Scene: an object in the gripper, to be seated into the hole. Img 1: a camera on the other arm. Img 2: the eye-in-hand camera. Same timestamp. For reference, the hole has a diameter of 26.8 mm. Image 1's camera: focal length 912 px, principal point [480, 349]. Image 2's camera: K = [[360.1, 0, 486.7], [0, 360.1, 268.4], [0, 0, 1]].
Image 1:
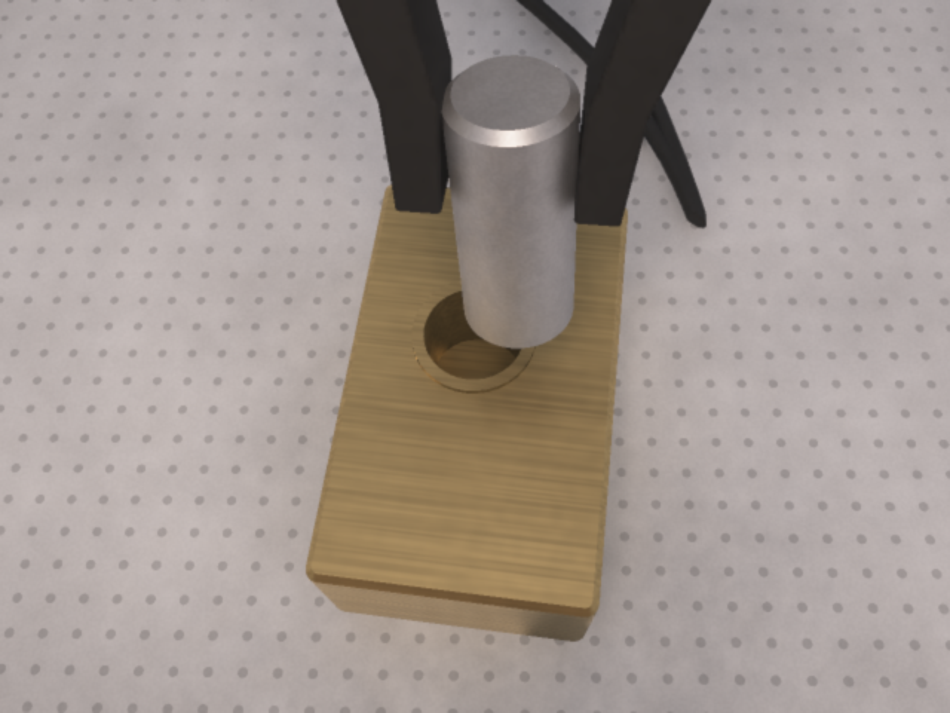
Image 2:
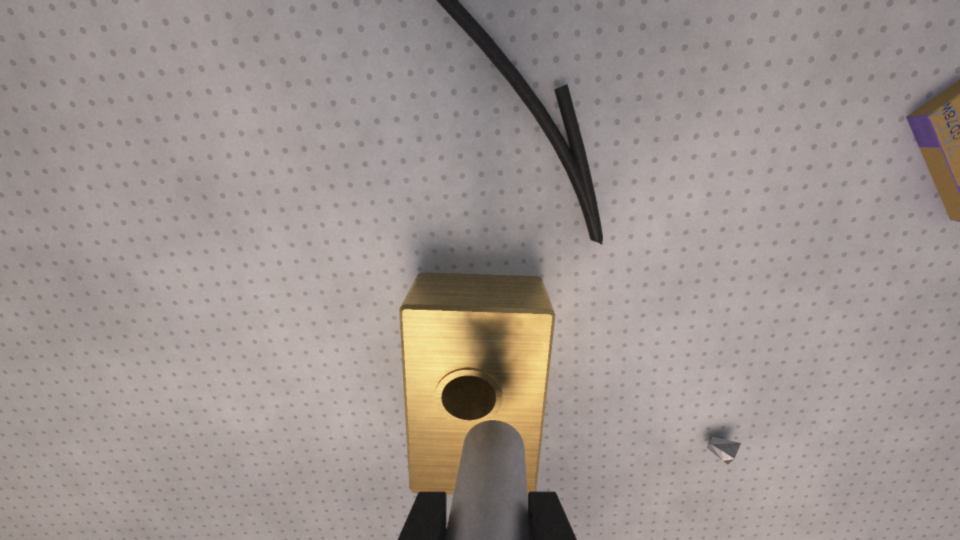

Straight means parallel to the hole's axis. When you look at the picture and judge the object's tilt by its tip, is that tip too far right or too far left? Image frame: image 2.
The tip is too far right.
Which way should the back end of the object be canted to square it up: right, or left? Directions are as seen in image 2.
It should be canted right.
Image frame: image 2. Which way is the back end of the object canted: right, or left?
It's canted left.
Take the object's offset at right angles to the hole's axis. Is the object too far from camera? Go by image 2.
Yes
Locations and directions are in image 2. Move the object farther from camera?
No
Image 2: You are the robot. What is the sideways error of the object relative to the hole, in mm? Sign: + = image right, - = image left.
+12.2 mm
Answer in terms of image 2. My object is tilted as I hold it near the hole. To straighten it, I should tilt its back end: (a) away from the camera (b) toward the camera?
a
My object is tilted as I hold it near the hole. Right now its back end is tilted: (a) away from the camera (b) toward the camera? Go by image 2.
b
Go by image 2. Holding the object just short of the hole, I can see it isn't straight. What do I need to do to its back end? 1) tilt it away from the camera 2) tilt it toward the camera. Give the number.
1
